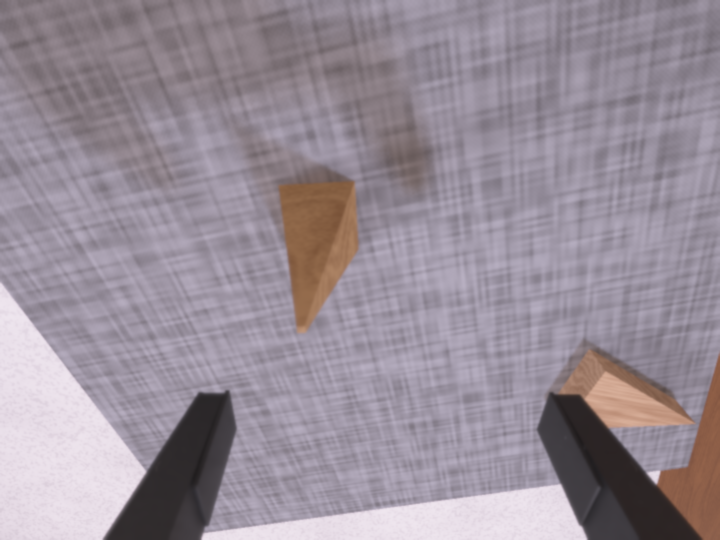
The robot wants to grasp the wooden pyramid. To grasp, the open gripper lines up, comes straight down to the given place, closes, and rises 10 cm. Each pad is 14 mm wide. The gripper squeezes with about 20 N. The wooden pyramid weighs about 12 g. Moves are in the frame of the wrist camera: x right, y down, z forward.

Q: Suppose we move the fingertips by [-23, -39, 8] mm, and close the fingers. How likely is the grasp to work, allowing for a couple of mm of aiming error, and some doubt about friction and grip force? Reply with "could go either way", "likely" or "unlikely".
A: could go either way

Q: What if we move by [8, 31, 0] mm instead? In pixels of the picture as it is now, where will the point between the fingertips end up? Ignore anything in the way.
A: [421, 530]

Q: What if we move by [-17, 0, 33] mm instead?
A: [333, 377]
